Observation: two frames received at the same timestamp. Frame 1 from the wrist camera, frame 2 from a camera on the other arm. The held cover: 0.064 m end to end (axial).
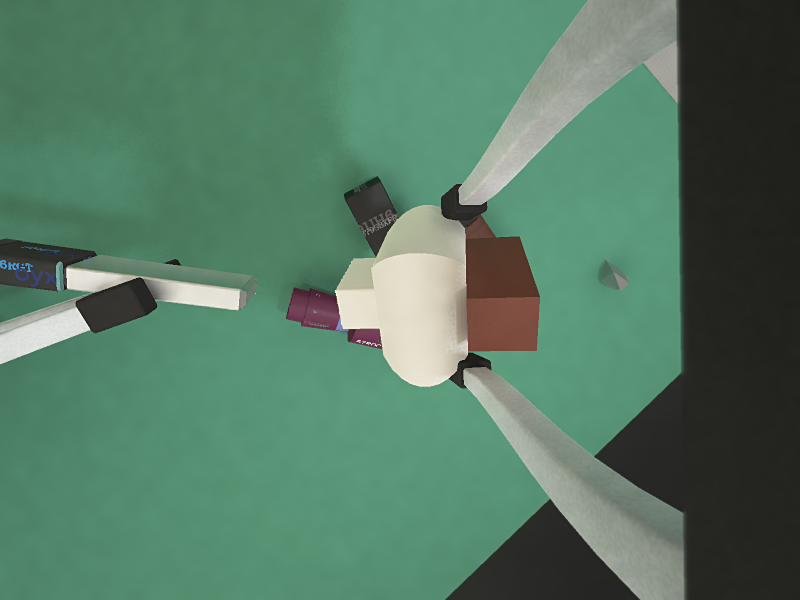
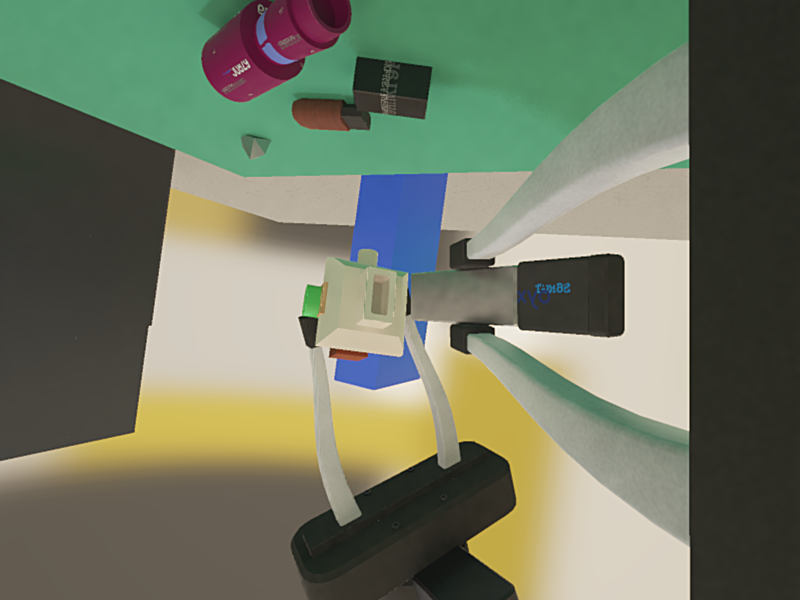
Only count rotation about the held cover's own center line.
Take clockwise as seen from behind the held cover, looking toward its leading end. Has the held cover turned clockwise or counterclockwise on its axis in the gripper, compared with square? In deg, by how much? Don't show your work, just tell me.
counterclockwise, 27 degrees

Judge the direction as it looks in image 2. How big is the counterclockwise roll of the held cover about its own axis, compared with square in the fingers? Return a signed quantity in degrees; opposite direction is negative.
-27

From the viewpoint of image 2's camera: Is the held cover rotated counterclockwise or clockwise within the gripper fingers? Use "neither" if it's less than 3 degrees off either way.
clockwise
